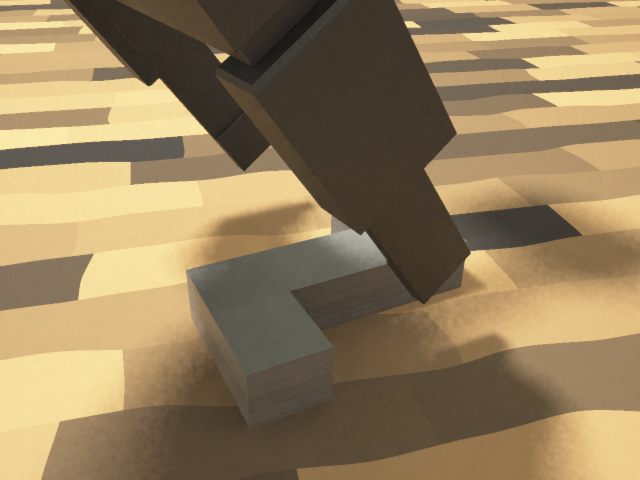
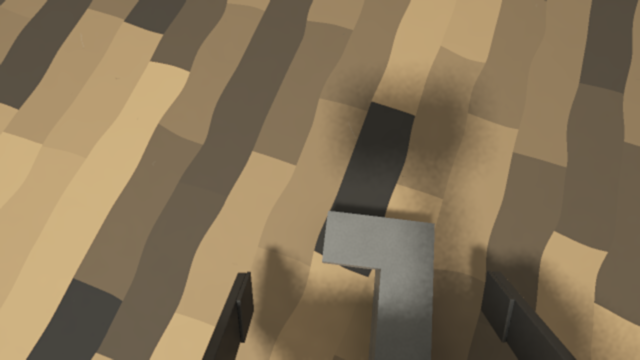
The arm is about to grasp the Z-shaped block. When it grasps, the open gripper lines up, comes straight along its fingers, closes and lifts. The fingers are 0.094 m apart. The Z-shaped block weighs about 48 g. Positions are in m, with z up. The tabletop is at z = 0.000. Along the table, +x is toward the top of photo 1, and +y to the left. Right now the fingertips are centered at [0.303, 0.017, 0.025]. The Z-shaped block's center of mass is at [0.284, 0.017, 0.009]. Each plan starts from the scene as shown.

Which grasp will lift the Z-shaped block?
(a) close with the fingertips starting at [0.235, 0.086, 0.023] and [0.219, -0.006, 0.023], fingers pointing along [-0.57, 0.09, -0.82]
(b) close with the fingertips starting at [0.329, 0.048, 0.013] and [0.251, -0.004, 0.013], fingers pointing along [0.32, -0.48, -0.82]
(b)

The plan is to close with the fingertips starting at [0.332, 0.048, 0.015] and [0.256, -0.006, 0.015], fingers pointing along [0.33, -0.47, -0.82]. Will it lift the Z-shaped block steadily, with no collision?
Yes

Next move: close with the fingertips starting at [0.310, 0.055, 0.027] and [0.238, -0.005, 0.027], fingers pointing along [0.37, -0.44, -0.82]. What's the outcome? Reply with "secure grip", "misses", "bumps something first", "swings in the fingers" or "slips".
misses

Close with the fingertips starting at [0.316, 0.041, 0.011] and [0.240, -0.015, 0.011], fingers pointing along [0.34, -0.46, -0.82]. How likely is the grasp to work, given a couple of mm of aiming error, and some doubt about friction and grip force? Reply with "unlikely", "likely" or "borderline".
likely

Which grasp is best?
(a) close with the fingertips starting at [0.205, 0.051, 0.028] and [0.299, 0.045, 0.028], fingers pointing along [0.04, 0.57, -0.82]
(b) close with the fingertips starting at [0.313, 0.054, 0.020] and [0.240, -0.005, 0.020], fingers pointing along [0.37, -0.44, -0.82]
(b)

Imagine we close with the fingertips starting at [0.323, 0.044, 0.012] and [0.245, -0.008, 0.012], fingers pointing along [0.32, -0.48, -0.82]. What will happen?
It's held firmly, and lifts cleanly.

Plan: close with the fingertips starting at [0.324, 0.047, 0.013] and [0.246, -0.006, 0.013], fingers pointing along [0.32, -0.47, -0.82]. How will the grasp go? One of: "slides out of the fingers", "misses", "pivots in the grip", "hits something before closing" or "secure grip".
secure grip
